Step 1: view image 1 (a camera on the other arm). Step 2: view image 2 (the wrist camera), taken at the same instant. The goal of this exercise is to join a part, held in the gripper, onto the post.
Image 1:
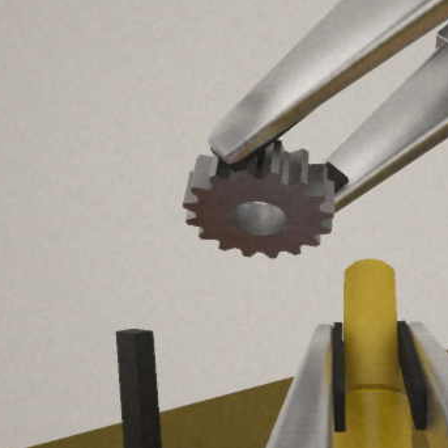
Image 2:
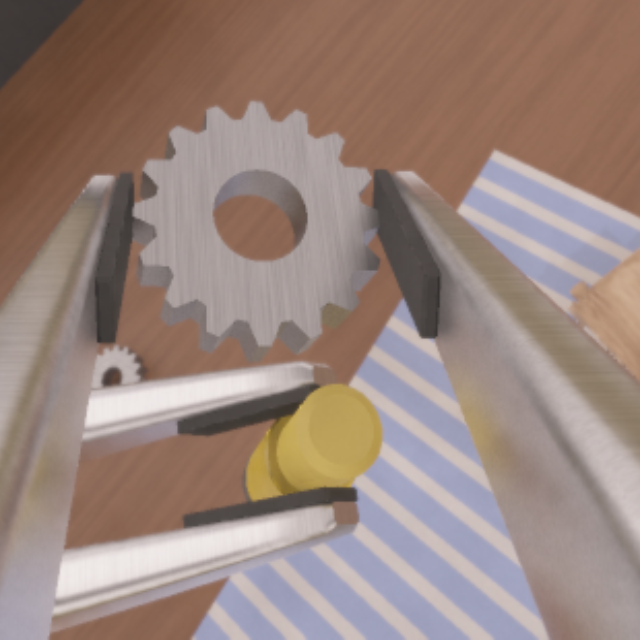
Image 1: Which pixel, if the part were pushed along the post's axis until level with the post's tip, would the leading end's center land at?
[256, 245]

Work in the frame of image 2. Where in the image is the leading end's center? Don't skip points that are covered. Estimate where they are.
[250, 237]

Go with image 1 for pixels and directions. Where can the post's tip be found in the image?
[369, 267]

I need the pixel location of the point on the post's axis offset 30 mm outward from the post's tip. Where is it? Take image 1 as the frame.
[367, 174]

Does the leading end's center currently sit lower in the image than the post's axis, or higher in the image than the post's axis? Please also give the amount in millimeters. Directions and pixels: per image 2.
higher, 27.1 mm

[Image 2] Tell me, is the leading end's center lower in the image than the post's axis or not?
no

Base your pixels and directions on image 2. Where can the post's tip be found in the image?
[341, 428]

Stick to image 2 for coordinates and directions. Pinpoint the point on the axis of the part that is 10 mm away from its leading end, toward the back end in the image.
[260, 215]

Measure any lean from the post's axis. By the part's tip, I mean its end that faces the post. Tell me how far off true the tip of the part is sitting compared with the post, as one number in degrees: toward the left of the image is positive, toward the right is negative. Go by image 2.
4°

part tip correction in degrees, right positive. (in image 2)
4

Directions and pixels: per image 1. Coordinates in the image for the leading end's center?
[259, 219]

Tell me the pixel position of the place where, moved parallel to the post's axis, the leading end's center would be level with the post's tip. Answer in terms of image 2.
[246, 251]

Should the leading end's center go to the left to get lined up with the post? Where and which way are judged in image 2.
no

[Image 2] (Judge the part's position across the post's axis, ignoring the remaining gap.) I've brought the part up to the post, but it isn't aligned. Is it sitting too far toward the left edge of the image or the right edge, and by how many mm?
The left edge, 14.1 mm

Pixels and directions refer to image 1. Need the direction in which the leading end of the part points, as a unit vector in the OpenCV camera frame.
[-0.01, 0.80, -0.59]

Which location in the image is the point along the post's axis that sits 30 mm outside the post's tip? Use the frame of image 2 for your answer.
[380, 395]

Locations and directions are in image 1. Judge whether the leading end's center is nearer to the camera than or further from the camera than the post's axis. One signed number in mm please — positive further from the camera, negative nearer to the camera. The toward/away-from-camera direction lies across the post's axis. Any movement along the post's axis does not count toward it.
-9.5

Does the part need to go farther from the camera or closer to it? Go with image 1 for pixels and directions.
Farther from the camera, by 9.5 mm.
